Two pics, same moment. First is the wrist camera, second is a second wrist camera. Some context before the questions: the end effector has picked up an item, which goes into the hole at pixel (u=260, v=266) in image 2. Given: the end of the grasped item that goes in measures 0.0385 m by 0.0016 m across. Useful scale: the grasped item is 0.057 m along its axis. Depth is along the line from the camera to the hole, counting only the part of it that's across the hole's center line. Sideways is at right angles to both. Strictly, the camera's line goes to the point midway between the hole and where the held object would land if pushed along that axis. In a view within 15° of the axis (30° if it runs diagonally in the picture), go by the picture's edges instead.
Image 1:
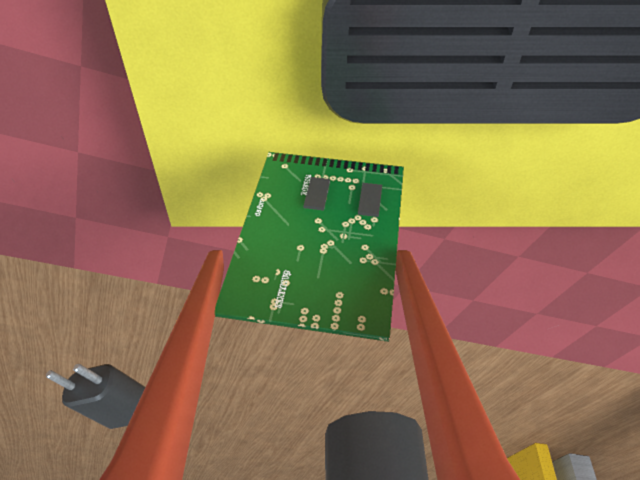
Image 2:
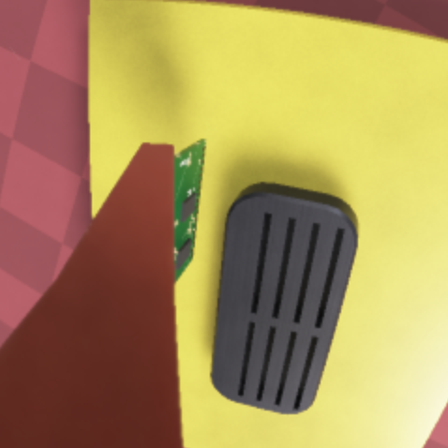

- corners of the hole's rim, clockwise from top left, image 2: (264, 212), (271, 214), (256, 313), (250, 312)
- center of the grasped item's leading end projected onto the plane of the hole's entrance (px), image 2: (202, 194)
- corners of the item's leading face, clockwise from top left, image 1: (269, 151), (403, 166), (403, 170), (269, 155)
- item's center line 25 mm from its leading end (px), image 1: (322, 223)
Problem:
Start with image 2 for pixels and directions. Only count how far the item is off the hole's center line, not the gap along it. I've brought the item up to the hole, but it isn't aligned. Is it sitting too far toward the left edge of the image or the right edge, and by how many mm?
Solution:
The left edge, 27.6 mm
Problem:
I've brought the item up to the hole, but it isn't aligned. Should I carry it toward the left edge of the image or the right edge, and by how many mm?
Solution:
The right edge, 27.6 mm
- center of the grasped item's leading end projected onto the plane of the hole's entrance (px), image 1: (334, 148)
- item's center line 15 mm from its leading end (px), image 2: (183, 214)
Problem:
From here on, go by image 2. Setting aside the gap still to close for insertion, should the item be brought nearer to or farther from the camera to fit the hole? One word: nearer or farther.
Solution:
farther
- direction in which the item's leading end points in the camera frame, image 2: [0.22, -0.32, 0.92]
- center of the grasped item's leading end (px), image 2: (197, 200)
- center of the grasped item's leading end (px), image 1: (335, 160)
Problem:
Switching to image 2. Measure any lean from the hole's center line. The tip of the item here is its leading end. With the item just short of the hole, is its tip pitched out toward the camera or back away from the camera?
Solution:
Back away from the camera
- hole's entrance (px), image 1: (420, 85)
